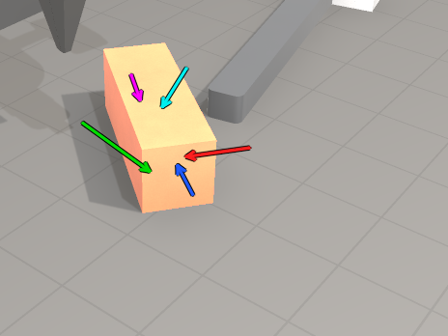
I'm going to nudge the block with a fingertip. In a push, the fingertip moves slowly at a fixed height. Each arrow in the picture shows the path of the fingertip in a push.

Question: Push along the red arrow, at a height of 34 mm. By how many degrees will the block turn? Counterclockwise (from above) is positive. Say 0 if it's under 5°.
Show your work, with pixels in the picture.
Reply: The push goes from (249, 147) to (186, 156).
In the picture, it goes mostly left.
The center of mass is at (154, 120). Projected to the push's height, it's at (154, 105).
The push's line passes below the center of mass.
Pushing left, below the center of mass, turns it clockwise.
Answer: -15
